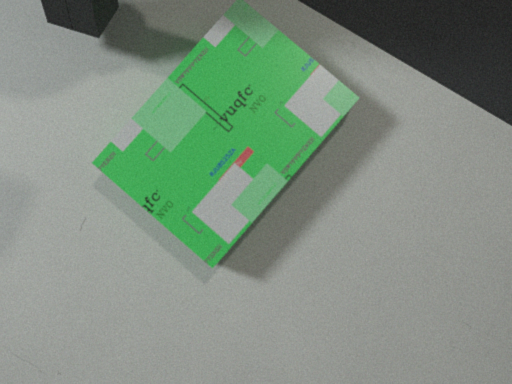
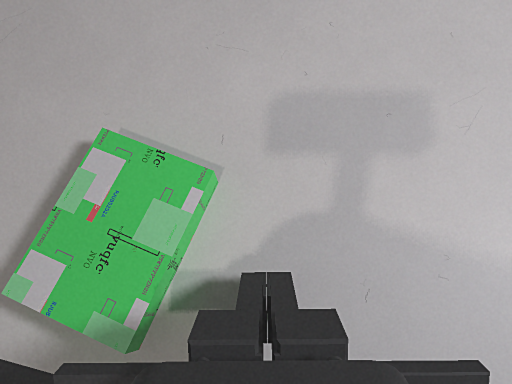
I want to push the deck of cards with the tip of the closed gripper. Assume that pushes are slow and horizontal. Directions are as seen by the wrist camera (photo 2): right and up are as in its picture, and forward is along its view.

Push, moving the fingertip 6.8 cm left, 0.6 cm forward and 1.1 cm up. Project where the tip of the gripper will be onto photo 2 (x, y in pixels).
[120, 264]

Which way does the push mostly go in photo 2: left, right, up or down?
left

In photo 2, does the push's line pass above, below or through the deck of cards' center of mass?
Below it

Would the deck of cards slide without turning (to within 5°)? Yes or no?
No
